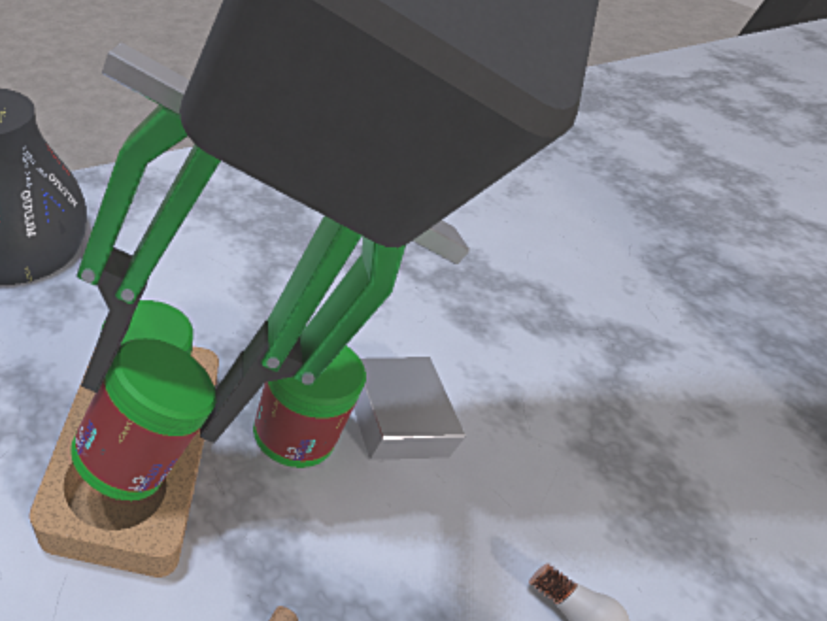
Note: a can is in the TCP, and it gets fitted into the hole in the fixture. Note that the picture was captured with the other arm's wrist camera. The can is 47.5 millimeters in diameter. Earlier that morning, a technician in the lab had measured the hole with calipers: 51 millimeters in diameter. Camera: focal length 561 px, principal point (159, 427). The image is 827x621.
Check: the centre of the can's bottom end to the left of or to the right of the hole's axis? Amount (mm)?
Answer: 1.4 mm right

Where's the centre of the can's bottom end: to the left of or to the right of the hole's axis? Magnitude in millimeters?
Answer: 1.4 mm right

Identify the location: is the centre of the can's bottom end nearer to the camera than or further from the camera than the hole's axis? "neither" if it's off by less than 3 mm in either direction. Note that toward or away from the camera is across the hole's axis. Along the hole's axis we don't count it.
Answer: Further

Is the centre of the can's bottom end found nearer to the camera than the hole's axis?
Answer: No

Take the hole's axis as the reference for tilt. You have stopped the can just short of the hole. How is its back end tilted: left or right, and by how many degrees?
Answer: Right, 24°

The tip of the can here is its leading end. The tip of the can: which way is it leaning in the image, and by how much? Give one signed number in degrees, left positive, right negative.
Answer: 24°

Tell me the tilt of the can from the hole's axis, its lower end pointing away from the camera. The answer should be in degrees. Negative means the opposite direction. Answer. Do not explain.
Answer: -6

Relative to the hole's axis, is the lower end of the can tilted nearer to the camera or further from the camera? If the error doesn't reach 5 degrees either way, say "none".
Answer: Nearer

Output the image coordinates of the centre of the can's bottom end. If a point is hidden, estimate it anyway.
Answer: (116, 462)

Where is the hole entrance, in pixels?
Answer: (115, 483)

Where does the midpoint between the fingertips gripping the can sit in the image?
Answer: (152, 401)

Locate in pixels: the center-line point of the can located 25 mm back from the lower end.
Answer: (136, 428)

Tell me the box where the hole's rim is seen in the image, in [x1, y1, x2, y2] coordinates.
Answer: [63, 440, 166, 530]

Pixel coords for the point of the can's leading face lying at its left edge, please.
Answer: (73, 454)

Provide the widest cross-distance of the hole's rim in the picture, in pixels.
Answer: 103

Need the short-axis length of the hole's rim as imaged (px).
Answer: 89

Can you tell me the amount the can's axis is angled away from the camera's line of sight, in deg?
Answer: 45

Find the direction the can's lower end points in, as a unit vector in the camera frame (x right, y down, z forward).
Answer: [-0.40, 0.65, 0.64]

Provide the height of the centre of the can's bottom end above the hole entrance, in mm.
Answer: 10.6

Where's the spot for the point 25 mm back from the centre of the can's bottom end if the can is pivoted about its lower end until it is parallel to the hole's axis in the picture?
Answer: (114, 432)

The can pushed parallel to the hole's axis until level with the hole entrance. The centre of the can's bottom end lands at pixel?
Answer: (117, 473)
